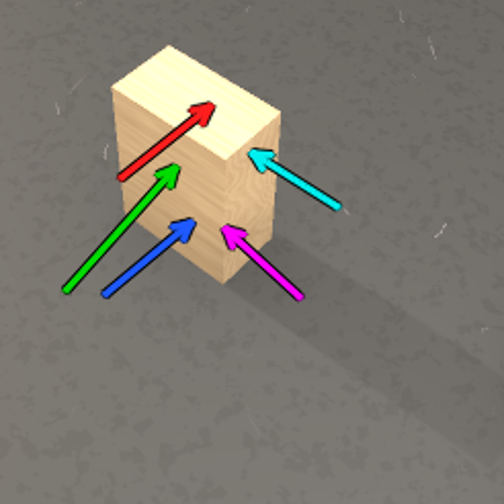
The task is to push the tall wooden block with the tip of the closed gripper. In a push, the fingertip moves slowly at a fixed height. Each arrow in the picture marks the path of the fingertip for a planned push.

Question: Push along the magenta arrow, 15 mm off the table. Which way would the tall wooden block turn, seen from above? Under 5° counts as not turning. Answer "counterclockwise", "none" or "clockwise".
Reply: none
